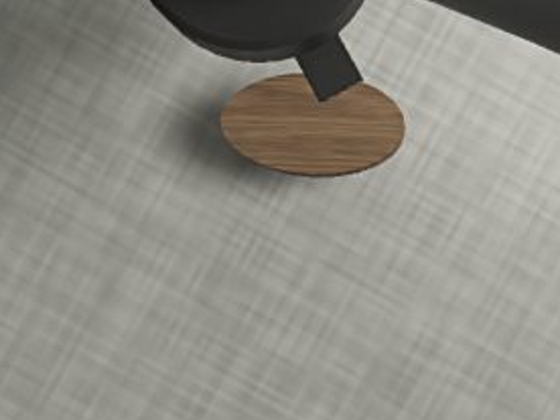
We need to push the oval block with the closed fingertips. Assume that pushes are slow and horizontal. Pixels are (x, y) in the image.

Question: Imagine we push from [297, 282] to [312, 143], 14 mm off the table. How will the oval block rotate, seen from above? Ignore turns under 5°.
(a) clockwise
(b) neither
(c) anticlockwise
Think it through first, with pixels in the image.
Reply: In the image, it goes mostly up.
The center of mass is at [314, 126].
The push's line passes through the center of mass.
Pushing up, through the center of mass, slides it with almost no turn.
Answer: b
